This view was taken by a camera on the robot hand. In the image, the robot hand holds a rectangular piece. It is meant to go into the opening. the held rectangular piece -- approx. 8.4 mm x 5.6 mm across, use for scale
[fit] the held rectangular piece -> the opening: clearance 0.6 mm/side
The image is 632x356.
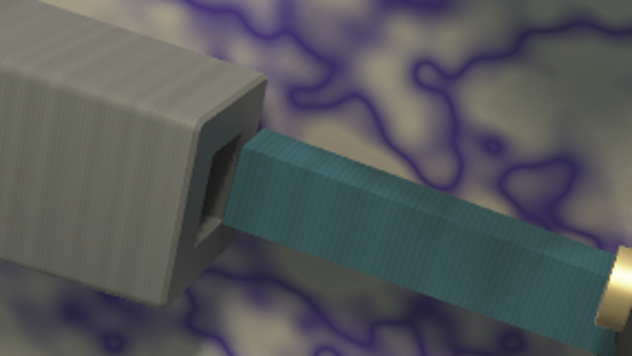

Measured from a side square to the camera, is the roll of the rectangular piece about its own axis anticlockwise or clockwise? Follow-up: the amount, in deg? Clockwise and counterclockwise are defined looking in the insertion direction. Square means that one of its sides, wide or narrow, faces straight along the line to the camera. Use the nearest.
27° anticlockwise

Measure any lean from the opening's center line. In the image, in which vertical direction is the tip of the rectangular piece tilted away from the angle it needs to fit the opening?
Up

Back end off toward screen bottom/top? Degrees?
Toward screen bottom, 2°

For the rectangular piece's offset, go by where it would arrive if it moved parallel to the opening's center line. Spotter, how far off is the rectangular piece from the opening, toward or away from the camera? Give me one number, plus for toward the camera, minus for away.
-4.0 mm

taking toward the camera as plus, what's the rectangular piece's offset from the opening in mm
-4.0 mm

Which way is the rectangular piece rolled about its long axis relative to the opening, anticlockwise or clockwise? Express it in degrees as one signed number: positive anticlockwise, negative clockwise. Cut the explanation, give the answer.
0

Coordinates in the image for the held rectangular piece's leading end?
(241,174)

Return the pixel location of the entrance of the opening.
(218,189)

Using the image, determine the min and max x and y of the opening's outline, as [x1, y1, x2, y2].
[194, 131, 242, 248]

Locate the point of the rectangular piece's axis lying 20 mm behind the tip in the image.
(440,245)

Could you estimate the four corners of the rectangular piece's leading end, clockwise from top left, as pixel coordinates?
(240,145), (262,127), (241,201), (219,222)

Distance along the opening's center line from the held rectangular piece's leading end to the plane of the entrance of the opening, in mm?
0.4 mm

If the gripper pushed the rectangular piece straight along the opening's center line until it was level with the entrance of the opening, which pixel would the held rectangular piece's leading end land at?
(237,173)

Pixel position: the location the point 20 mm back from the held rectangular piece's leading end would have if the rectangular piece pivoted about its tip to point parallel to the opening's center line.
(442,237)

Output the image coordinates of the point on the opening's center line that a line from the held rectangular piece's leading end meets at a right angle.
(222,190)
